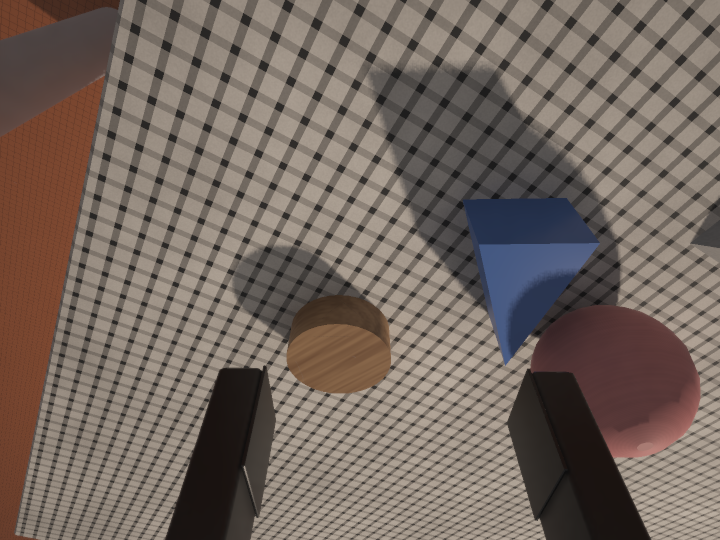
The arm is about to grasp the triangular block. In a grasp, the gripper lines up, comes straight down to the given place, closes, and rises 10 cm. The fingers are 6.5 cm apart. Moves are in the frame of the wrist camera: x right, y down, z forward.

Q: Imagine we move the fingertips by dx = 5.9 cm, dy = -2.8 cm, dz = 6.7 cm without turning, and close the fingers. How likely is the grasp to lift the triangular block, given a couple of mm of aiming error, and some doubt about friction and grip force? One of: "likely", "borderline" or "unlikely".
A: likely

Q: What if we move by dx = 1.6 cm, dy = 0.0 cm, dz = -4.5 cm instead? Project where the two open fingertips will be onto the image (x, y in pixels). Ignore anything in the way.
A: (317, 470) and (710, 474)

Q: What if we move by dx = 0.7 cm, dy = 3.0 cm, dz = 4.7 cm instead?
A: (315, 439) and (489, 441)

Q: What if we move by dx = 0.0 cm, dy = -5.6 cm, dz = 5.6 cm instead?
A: (300, 210) and (465, 212)

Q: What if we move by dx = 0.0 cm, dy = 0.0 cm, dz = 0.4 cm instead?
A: (274, 390) and (510, 392)

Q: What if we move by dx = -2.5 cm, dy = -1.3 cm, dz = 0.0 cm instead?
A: (177, 343) and (421, 346)

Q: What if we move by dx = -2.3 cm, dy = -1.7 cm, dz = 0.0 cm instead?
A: (184, 329) and (429, 332)

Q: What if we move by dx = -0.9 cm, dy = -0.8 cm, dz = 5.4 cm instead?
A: (277, 335) and (444, 337)

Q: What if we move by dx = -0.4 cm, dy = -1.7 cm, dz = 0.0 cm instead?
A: (254, 331) and (499, 334)
